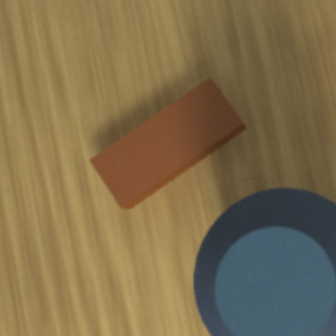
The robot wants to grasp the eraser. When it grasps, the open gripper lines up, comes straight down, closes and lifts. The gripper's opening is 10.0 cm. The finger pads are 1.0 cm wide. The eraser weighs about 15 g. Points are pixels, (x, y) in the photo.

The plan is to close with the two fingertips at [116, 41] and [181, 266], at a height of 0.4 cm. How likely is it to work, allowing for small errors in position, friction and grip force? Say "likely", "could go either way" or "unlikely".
likely
